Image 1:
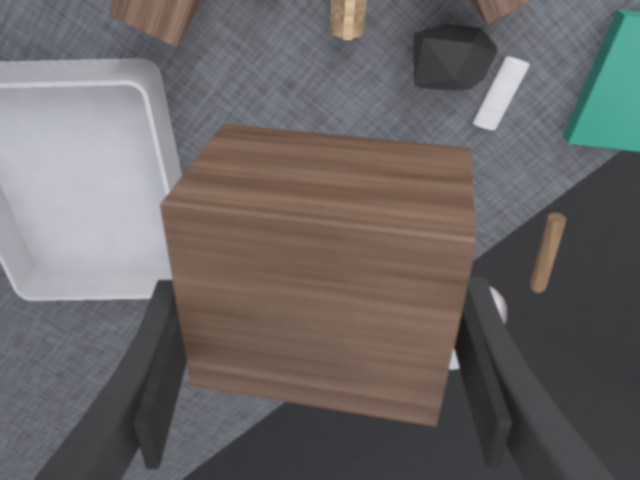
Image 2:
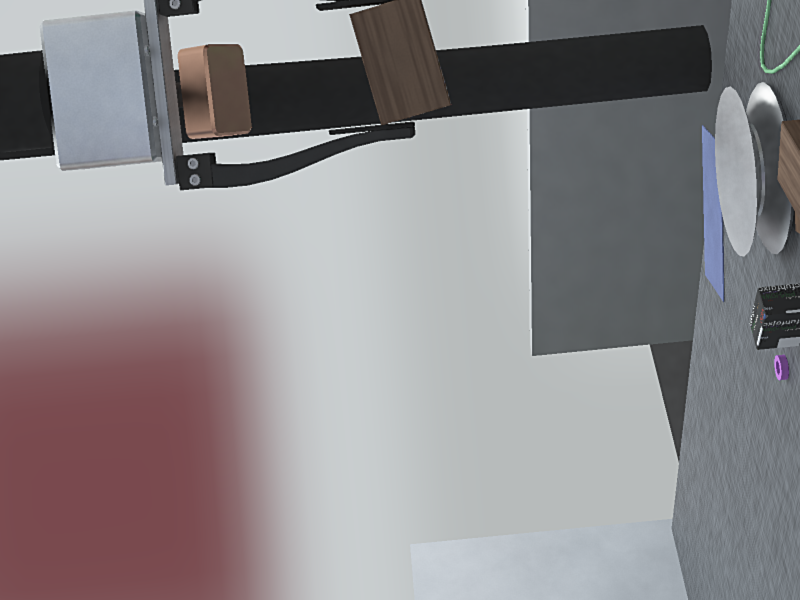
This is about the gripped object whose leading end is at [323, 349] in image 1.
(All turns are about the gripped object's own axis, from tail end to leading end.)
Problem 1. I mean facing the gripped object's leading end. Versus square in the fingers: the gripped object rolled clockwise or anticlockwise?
Anticlockwise
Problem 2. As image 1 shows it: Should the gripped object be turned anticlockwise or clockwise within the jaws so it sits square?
Anticlockwise
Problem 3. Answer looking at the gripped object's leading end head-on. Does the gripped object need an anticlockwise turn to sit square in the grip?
No
